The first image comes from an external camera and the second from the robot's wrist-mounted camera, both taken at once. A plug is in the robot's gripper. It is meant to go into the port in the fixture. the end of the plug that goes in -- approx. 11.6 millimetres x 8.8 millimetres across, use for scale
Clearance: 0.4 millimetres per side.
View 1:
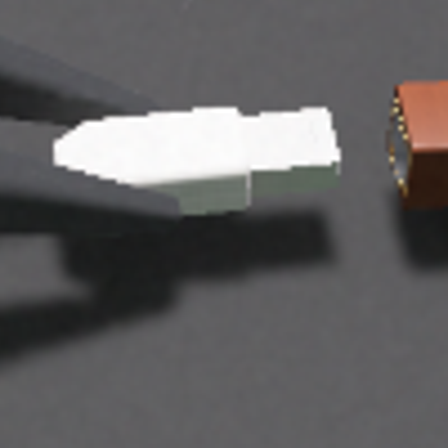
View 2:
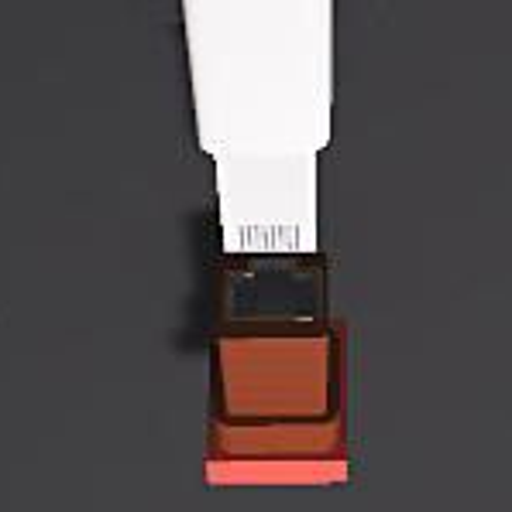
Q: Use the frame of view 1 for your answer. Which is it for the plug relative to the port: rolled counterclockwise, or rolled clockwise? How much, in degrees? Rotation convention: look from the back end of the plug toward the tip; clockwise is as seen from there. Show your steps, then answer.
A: Across its tip, its midline runs from [326, 121] to [339, 174]
Matched to the port, that would run from [326, 122] to [339, 174]
So it's rolled about 1° clockwise
Answer: clockwise, 1°

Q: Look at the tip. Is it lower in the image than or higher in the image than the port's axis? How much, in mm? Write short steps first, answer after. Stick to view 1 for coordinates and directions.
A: Tip at [333, 148], port at [399, 147]
Gap along the axis ≈ 11.1 mm
Pushed straight in, it lands at [400, 143]
Its miss has a component of 3.2 px up in the image
Scale that way ≈ 6.12 px/mm
Offset = 3.2 / 6.12 = 0.5 mm
Answer: higher, 0.5 mm

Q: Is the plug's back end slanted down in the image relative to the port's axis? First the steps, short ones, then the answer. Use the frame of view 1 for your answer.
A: Tip at [333, 148]
30 mm back along its center line: [151, 167]
If it were straight, that would be at [151, 159]
The difference has a component of 7.9 px down in the image
At about 6.17 px/mm, that's 7.9 / 6.17 = 1.3 mm
Its back end leans asin(1.3 / 30) = 2° that way, so its tip points up in the image
Answer: yes

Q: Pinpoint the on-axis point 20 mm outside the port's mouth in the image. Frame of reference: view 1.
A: [279, 154]

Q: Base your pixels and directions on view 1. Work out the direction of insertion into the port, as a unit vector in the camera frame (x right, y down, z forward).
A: [0.99, -0.06, 0.12]

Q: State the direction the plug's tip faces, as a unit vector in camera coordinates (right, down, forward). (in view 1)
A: [0.99, -0.11, 0.09]

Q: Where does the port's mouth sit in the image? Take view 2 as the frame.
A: [273, 294]

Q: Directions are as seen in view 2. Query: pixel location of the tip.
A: [271, 233]

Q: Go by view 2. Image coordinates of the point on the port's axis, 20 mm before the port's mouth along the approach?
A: [268, 168]

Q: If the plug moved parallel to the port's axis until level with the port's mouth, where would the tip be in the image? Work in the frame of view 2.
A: [273, 298]

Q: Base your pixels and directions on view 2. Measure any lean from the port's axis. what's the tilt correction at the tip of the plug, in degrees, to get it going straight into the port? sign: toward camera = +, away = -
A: -3°
